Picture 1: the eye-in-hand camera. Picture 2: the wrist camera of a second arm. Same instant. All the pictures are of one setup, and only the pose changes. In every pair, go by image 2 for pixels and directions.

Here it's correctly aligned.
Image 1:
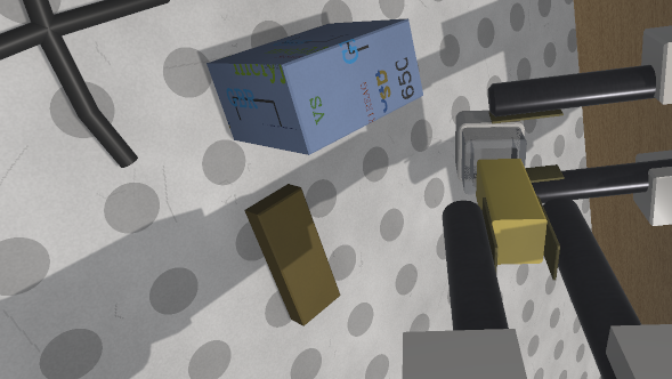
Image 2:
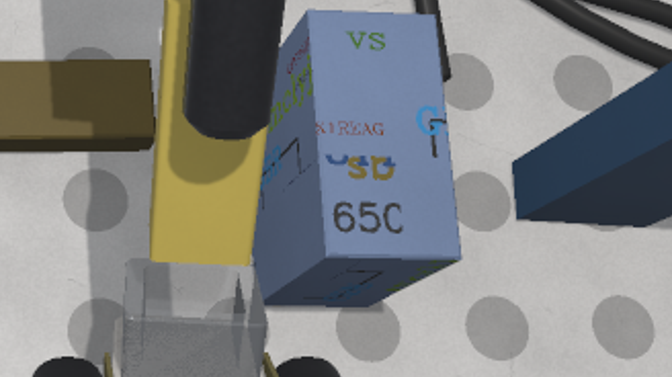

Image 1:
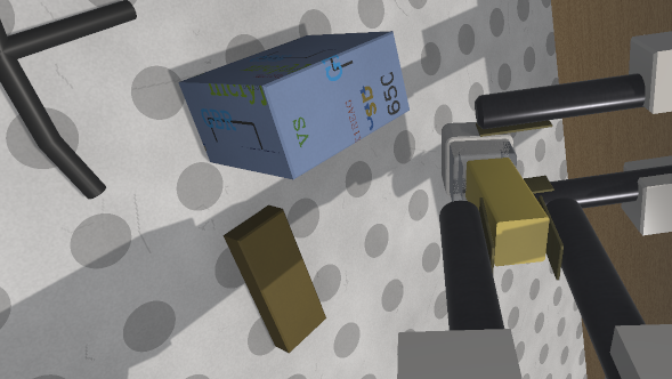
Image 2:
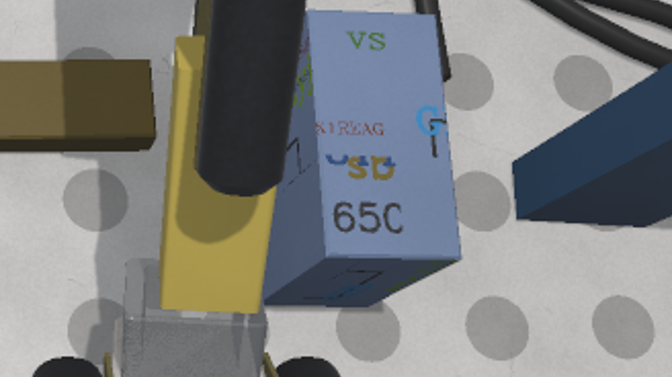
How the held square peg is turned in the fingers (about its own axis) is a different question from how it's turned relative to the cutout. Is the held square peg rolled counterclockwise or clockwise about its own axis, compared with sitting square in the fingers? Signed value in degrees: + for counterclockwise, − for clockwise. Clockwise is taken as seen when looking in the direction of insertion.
0
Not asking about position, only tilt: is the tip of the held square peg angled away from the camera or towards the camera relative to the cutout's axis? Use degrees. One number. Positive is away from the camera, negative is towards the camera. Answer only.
+4
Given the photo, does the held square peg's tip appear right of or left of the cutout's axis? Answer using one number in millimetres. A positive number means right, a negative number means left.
+2.2
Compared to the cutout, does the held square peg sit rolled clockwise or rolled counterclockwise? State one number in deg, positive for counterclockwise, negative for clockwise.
0
